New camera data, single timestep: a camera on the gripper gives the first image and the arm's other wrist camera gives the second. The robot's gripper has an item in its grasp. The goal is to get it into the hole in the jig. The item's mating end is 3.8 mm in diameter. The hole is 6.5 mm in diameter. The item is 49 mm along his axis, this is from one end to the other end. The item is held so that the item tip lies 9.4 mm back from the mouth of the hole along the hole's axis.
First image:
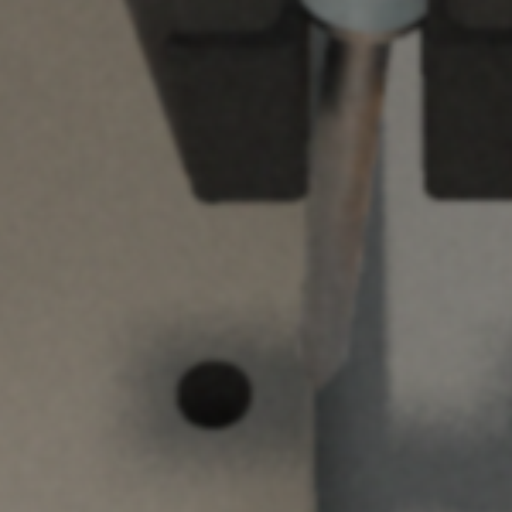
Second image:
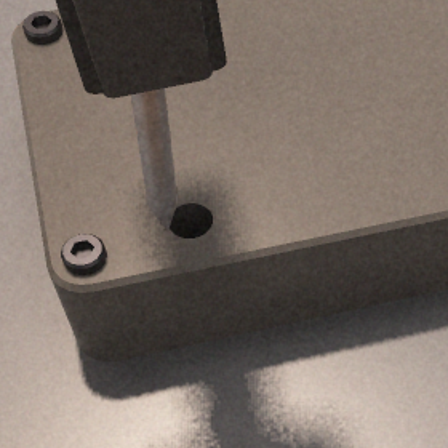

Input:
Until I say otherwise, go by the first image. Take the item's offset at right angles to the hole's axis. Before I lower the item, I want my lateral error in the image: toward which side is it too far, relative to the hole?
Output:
The right.
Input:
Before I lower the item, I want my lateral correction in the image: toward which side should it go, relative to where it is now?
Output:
The left.
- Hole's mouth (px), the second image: [190, 220]
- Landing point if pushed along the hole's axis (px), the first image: [317, 434]
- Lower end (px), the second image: [166, 228]
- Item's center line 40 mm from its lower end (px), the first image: [355, 70]
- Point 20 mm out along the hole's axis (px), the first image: [200, 282]
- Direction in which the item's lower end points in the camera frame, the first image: [-0.05, 0.45, 0.89]
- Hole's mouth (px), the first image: [214, 394]
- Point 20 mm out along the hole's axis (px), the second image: [170, 117]
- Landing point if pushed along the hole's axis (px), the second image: [176, 272]
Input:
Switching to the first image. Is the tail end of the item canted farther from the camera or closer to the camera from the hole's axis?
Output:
Farther
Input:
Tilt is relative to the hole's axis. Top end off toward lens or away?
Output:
away
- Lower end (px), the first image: [317, 386]
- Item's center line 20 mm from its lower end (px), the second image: [151, 121]
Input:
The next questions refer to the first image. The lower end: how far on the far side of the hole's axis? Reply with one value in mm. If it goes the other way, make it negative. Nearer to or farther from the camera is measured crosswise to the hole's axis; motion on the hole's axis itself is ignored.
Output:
-4
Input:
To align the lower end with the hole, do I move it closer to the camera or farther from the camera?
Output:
Farther
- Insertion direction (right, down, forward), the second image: [-0.01, 0.48, 0.88]
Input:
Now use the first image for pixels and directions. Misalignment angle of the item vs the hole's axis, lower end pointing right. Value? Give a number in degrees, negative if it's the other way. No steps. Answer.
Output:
-3
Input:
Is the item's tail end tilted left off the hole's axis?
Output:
No
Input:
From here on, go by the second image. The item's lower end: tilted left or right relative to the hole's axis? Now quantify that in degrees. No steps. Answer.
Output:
Left, 3°
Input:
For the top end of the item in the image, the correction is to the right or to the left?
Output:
left
